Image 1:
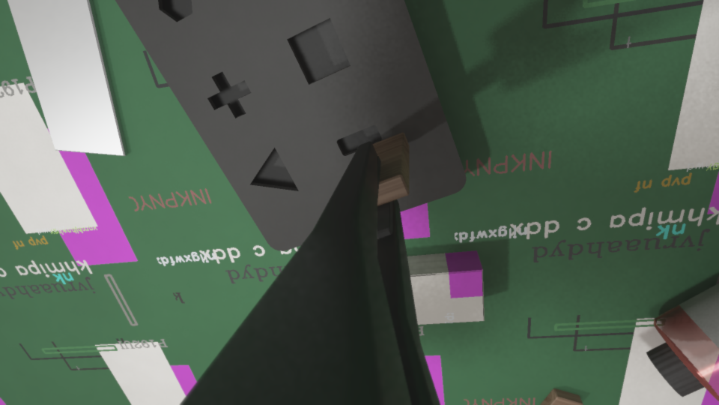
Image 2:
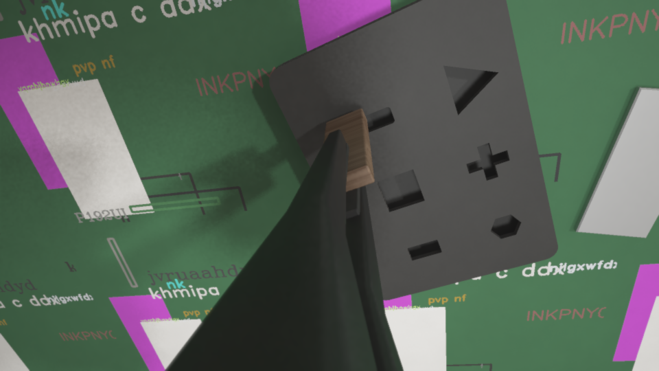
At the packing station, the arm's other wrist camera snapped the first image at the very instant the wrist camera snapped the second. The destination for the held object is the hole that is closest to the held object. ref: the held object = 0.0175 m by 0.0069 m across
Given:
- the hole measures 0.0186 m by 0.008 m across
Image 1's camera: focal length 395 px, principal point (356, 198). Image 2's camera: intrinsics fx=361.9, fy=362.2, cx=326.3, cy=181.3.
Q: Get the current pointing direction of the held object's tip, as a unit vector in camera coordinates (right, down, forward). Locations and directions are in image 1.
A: [0.12, -0.39, 0.91]

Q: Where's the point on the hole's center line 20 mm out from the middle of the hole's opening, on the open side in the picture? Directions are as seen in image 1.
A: (354, 158)

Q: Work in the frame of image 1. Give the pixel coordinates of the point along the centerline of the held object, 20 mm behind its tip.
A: (384, 161)

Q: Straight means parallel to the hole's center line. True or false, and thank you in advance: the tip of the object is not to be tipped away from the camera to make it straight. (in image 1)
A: True

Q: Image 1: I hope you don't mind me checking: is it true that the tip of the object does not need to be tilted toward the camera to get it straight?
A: No

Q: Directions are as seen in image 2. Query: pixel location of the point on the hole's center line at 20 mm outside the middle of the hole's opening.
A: (374, 136)

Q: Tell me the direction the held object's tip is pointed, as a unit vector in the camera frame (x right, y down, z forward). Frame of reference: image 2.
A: [0.05, -0.52, 0.85]

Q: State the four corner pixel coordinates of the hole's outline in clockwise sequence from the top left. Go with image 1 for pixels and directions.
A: (335, 140), (375, 124), (383, 141), (343, 156)

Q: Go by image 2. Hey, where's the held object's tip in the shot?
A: (346, 121)

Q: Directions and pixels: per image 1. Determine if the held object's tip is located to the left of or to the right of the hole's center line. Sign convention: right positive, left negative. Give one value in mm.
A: 12.0

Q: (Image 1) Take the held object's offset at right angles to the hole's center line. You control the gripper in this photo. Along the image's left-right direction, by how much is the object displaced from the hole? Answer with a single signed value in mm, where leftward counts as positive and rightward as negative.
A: -12.0 mm

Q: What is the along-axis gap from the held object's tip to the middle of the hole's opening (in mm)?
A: 3.6

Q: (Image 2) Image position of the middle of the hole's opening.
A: (373, 121)

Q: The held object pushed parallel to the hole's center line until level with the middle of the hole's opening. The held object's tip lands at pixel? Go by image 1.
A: (387, 143)

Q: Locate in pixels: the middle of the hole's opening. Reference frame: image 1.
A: (359, 140)

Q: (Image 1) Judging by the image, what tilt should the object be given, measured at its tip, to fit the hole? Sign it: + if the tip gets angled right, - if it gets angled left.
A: -2.5°

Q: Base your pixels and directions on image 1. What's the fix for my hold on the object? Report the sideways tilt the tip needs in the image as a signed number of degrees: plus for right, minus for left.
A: -2.5°

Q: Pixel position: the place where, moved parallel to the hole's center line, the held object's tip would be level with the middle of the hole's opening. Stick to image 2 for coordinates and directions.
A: (346, 119)

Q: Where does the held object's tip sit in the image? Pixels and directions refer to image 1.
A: (387, 146)

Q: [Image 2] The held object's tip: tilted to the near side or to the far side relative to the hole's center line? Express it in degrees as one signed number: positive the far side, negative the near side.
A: -4.3

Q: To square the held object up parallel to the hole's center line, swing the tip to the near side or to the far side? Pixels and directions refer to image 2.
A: far side
